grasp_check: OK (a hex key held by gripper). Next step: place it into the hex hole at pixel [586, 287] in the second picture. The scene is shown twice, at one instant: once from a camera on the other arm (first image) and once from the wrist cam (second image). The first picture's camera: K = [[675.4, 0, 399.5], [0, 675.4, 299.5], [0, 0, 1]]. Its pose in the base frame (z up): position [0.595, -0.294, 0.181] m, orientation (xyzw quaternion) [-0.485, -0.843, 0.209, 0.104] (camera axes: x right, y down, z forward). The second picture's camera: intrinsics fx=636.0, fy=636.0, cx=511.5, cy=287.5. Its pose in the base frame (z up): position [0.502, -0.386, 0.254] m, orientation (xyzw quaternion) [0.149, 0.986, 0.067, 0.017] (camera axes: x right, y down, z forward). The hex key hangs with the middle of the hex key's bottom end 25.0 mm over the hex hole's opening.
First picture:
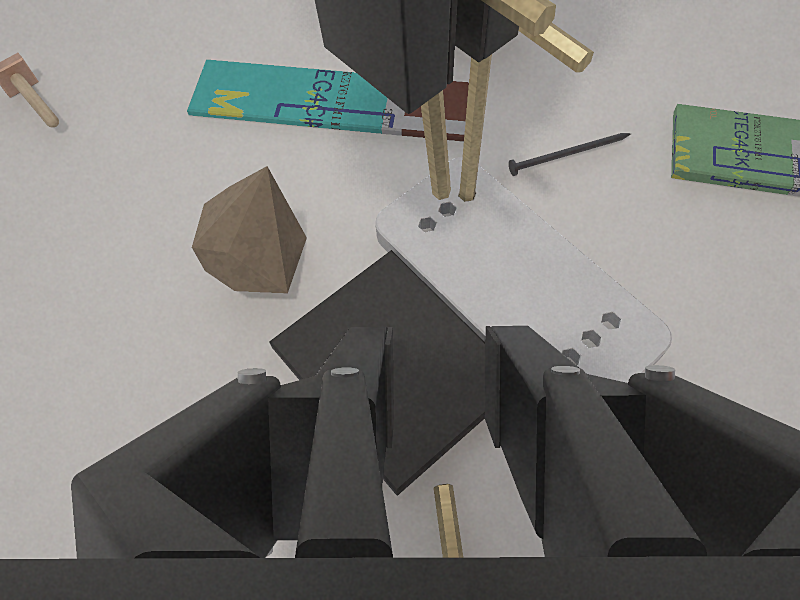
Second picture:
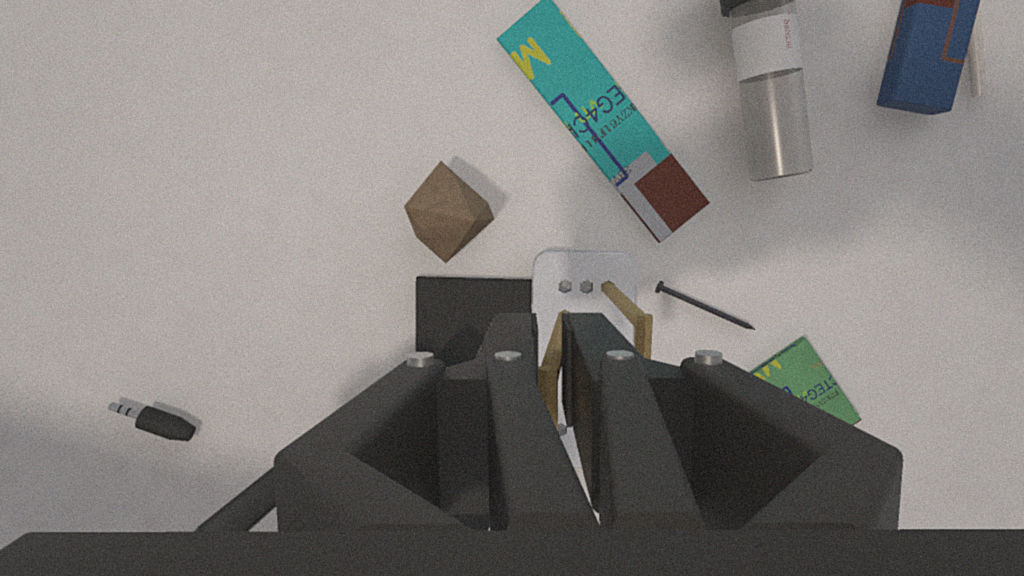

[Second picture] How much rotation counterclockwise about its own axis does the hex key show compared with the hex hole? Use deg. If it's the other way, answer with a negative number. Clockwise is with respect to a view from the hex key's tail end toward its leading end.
2
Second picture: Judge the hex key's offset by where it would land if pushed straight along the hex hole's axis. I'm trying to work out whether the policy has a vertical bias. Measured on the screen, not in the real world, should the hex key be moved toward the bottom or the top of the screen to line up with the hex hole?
Top
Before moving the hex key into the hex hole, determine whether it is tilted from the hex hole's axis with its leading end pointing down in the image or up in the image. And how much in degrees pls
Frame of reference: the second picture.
0 deg
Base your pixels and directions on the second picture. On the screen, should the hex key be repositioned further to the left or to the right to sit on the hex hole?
It should be repositioned further to the right.
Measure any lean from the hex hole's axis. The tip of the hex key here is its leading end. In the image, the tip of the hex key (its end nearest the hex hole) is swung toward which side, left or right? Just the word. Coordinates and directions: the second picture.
right
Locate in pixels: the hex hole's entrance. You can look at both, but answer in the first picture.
[447, 209]
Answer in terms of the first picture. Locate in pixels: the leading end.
[441, 192]
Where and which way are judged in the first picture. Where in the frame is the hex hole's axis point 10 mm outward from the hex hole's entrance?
[448, 189]
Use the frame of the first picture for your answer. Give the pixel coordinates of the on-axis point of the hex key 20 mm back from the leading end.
[437, 149]
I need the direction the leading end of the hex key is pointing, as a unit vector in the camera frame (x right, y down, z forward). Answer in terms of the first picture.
[0.11, 0.38, 0.92]
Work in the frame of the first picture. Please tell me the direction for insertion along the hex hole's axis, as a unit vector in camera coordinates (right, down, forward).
[0.03, 0.45, 0.89]
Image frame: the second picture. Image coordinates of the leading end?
[564, 316]
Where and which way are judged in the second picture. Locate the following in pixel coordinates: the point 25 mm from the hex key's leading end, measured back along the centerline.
[561, 330]
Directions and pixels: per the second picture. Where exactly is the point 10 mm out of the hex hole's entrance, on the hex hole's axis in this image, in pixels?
[589, 290]
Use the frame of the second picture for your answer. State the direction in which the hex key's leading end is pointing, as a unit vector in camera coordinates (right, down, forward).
[0.13, -0.14, 0.98]
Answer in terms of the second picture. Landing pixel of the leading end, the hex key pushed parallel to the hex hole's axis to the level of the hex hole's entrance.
[560, 304]
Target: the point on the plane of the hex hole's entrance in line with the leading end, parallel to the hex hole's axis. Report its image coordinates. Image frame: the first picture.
[439, 242]
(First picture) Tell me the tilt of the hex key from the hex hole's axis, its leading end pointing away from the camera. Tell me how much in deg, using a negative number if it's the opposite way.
5
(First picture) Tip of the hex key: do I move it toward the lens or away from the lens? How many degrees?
Toward the lens, 5°
